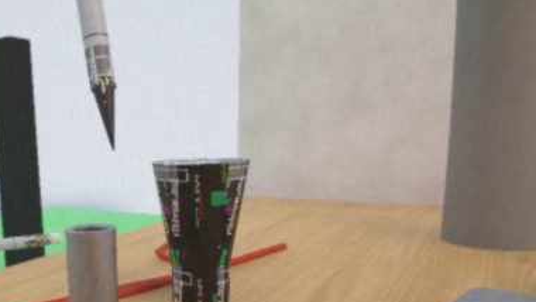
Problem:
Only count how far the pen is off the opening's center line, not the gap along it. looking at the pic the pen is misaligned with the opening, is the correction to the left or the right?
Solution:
to the left
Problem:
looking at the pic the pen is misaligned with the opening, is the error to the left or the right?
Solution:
to the right
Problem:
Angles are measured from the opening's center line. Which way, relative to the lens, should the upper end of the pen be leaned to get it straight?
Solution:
Toward the lens
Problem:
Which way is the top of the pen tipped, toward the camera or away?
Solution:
away
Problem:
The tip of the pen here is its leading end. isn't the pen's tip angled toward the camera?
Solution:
yes
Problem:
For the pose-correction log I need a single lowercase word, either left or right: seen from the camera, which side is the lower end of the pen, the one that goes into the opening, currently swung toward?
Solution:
right
